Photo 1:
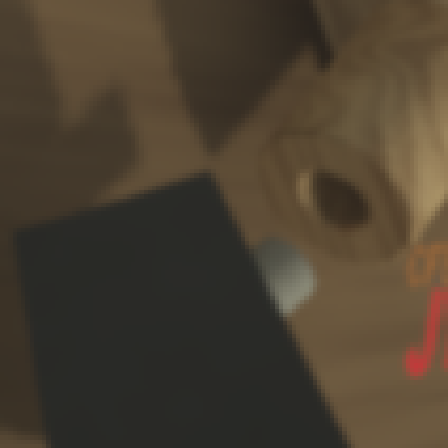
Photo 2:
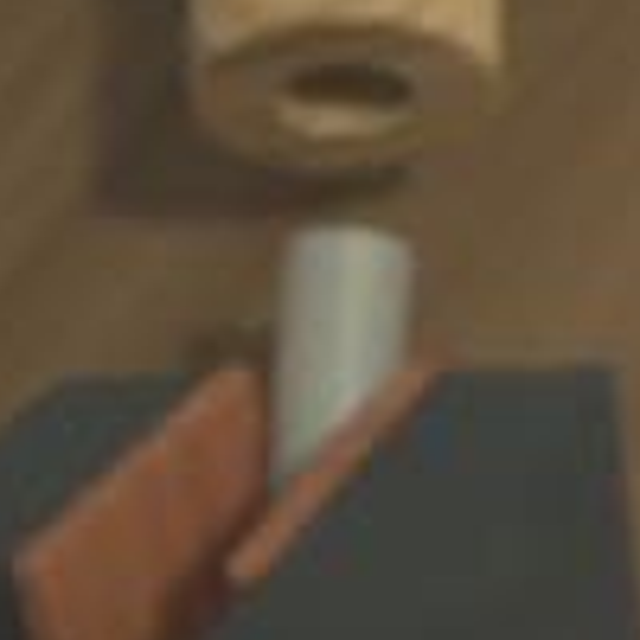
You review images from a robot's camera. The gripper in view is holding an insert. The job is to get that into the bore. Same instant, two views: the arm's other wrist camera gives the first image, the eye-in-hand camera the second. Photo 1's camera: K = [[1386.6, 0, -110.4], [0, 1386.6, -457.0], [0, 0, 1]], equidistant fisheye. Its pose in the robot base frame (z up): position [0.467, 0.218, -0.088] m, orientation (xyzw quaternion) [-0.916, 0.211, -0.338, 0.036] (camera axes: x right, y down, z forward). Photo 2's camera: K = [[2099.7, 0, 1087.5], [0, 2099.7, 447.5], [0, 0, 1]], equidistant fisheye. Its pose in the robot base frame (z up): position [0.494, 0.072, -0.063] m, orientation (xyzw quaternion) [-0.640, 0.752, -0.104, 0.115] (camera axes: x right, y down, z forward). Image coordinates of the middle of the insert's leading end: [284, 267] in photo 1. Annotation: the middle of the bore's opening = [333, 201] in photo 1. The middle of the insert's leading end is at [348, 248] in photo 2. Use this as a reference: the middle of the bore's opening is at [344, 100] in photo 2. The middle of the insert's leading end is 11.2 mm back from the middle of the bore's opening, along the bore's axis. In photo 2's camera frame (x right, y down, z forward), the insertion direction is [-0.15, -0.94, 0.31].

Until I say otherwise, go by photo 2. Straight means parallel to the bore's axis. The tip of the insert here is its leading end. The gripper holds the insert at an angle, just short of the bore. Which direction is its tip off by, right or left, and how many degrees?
Right, 6 degrees
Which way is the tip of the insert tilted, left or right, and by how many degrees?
Right, 6 degrees
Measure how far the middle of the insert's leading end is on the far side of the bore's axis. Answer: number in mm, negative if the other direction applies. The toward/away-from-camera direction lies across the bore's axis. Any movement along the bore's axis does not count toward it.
-0.2
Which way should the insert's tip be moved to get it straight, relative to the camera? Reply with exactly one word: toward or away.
away
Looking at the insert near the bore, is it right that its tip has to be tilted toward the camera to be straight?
No
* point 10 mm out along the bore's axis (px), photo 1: [289, 259]
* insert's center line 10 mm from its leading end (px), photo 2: [336, 397]
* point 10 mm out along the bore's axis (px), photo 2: [345, 233]
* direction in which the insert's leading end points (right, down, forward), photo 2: [0.00, -0.98, 0.21]
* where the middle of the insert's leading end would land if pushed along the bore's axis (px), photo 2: [347, 99]
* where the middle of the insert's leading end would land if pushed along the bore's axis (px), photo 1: [334, 203]
